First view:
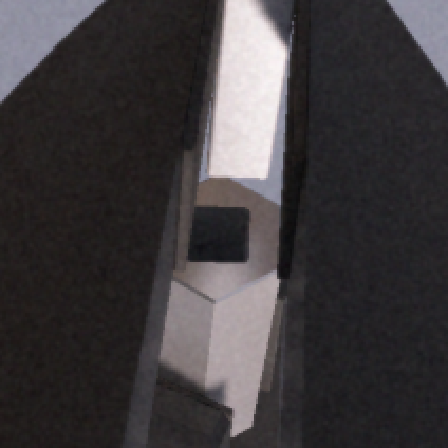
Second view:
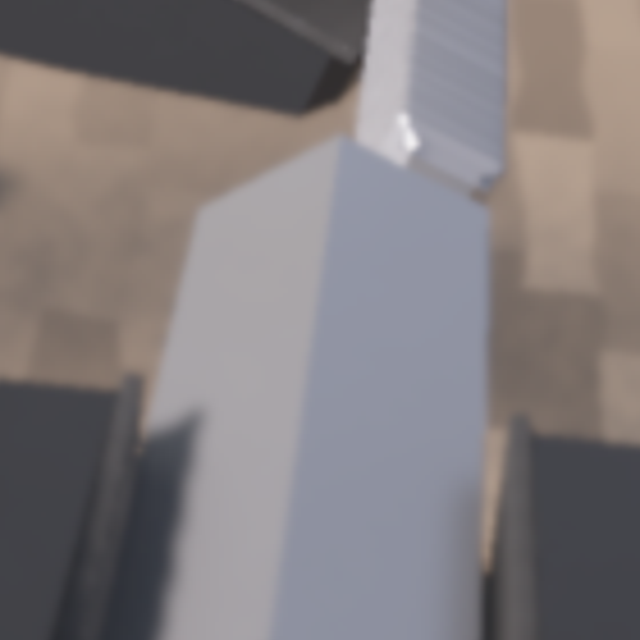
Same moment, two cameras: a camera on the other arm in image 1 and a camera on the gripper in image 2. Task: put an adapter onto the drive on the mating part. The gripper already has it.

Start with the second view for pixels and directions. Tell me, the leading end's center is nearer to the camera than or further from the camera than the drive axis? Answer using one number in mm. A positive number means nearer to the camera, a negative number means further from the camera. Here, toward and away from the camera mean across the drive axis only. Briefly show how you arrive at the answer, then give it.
The second view: leading end at (347, 279), drive at (425, 198)
The first view: leading end at (218, 234), drive at (237, 158)
Let g be the gap along the axis, d the offset away from the second view's camera, and s the offset to the right in the second view
s ≈ -3.5 mm
In the second view it looks 4.2 mm out along the axis: 0.46 g + 0.89 d + 0.03 s = 4.2
In the first view it looks 8.1 mm out along the axis: 0.57 g - 0.27 d - 0.78 s = 8.1
Solving: g = 9.4 mm, d = 0.0 mm
So: 0.0
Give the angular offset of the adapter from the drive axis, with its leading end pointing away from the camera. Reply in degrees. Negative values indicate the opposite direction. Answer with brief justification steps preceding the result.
If it were straight, the adapter would be seen about 29° from end-on
It's seen about 29° from end-on
Its rear end leans 29 - 29 = 0°
So: 0
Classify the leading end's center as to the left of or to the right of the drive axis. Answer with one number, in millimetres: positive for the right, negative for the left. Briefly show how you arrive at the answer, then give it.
Leading end at (347, 279), drive at (425, 198)
Gap along the axis ≈ 9.5 mm
Pushed straight on, it lands at (358, 189)
Its miss has a component of 67.6 px to the left
Scale that way ≈ 19.33 px/mm
Offset = 67.6 / 19.33 = 3.5 mm
So: -3.5
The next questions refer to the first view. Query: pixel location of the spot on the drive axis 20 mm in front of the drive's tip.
(225, 257)
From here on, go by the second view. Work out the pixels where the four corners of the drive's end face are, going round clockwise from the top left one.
(405, 136), (493, 182), (444, 258), (357, 214)
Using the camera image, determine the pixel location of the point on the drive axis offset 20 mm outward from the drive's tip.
(410, 402)
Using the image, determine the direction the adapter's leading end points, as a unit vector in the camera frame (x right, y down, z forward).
[-0.01, -0.49, 0.87]
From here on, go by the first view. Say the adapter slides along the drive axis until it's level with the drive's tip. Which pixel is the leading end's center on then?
(223, 184)
